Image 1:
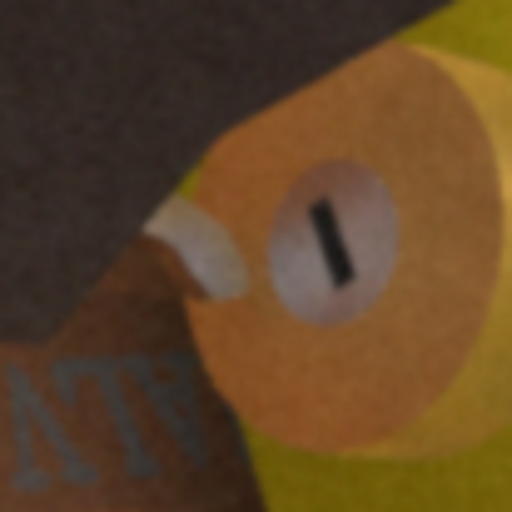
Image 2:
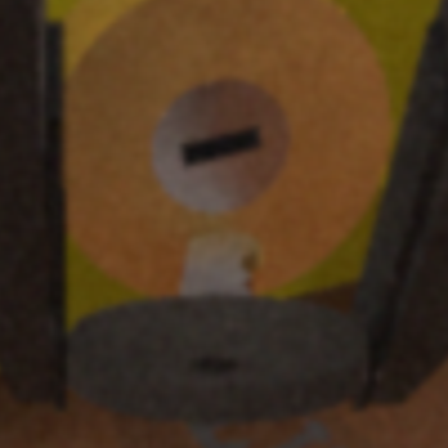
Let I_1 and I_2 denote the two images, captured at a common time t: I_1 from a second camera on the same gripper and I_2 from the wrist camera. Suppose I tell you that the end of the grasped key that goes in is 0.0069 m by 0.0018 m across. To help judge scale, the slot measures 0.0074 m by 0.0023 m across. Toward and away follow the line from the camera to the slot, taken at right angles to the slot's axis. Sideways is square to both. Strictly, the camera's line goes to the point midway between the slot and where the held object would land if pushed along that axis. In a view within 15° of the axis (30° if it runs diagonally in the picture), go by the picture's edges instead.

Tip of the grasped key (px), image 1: [238, 284]
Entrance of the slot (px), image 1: [332, 242]
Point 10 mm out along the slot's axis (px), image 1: [238, 227]
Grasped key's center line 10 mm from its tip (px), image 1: [160, 233]
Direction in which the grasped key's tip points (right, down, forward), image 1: [0.70, 0.40, 0.59]
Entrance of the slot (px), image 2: [221, 146]
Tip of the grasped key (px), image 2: [228, 241]
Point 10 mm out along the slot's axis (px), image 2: [247, 190]
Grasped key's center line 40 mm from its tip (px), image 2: [212, 381]
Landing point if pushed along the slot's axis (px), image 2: [225, 235]
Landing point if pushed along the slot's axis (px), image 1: [249, 286]
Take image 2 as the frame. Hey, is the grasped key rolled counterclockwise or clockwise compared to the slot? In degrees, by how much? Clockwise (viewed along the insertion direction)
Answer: Clockwise, 11°
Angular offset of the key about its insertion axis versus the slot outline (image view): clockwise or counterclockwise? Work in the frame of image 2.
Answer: clockwise
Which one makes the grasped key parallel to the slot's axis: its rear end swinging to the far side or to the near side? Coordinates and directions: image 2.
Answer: Far side
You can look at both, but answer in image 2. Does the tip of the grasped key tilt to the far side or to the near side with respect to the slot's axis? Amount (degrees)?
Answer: Far side, 16°
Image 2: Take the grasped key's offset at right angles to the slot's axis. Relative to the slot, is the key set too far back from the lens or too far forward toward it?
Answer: Too far back from the lens, 8.2 mm.
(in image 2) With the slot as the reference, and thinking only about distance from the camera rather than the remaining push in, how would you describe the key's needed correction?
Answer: Closer to the camera
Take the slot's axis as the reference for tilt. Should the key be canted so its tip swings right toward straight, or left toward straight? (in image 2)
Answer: Left
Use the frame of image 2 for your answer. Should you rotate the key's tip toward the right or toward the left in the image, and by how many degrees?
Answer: Toward the left, 8°
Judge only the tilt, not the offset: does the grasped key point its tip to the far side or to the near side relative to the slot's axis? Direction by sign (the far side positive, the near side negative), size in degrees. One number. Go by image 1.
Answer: 3
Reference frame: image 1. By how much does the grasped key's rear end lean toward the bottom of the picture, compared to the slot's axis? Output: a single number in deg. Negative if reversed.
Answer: -18
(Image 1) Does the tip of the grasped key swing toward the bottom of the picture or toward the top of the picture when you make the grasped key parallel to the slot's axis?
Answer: Up
